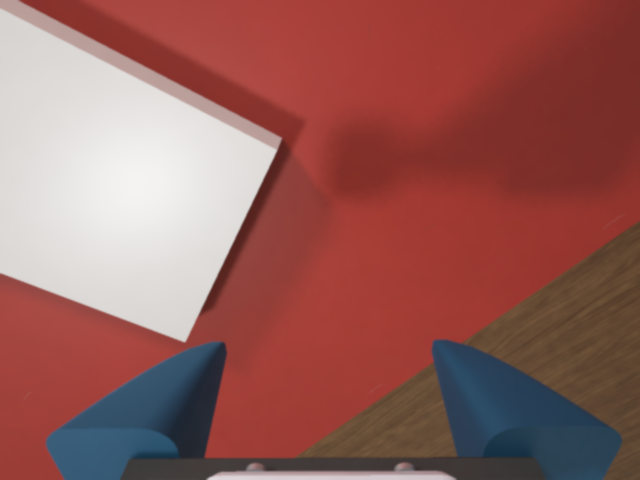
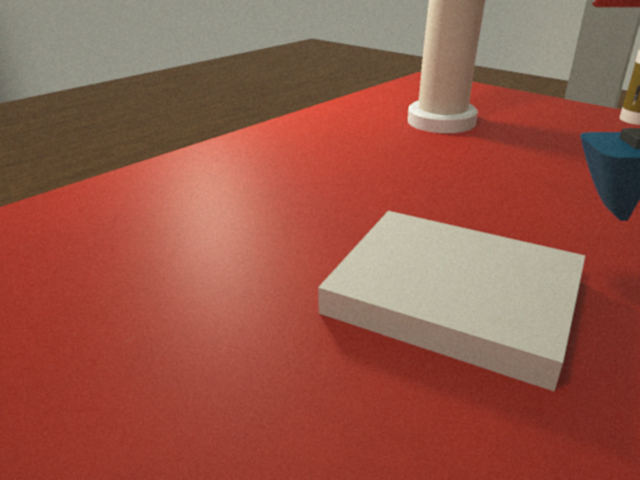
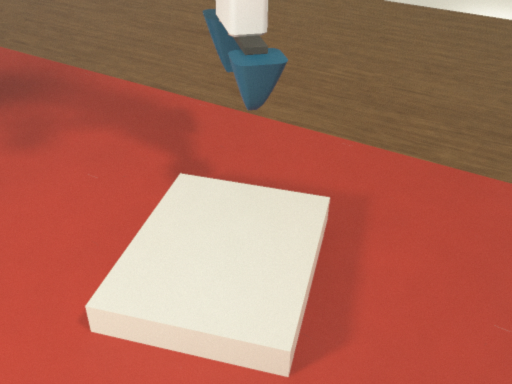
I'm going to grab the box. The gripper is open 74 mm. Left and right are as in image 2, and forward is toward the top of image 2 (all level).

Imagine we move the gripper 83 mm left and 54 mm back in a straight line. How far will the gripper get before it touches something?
All the way
